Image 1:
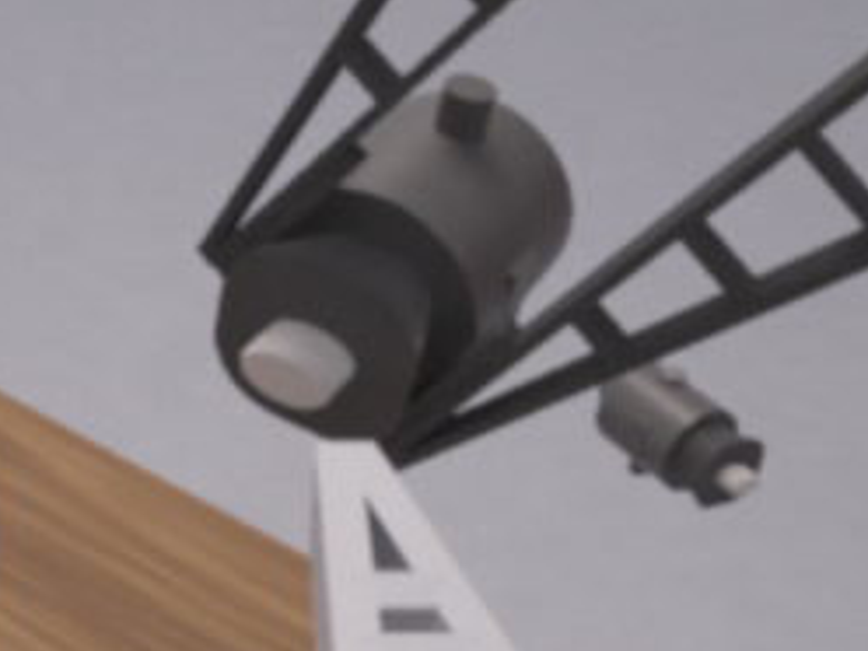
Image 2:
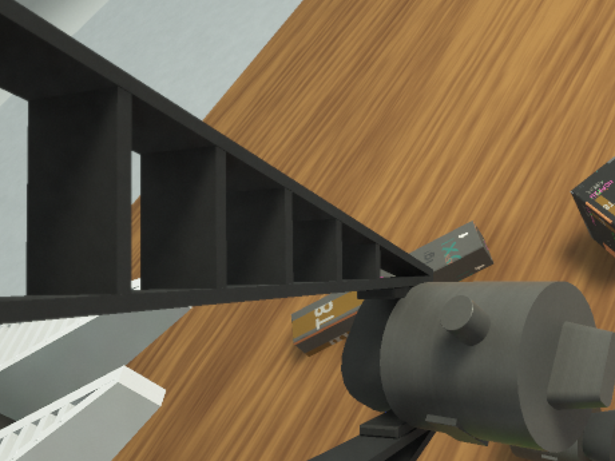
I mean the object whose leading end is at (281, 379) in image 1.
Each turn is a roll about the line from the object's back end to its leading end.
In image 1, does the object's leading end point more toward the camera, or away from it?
toward
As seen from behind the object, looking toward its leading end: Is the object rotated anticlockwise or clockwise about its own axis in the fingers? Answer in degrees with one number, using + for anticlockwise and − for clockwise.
-30
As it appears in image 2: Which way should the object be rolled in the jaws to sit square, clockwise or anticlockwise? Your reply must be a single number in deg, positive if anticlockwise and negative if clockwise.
+30
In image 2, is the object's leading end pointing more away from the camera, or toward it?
away
